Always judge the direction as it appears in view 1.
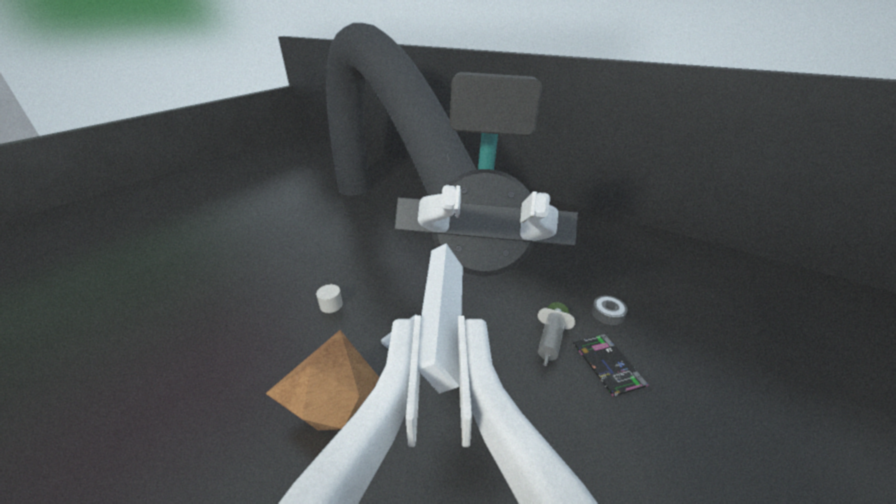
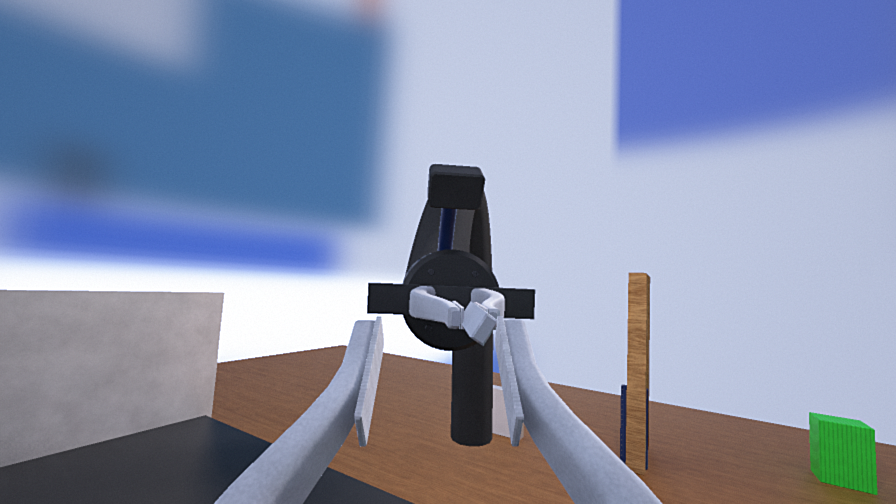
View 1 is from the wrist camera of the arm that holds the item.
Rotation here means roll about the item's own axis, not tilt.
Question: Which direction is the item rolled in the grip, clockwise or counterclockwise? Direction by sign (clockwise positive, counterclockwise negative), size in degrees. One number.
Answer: -32
